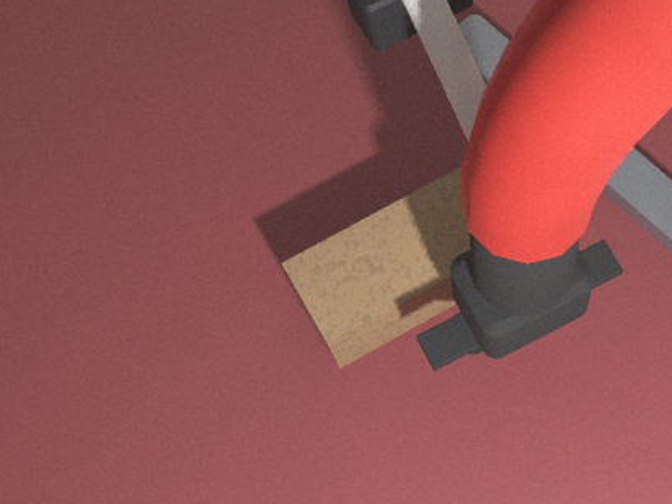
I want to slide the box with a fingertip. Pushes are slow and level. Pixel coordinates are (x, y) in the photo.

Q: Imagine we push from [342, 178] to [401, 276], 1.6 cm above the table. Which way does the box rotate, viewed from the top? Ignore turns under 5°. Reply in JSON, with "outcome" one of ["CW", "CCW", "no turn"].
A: {"outcome": "no turn"}
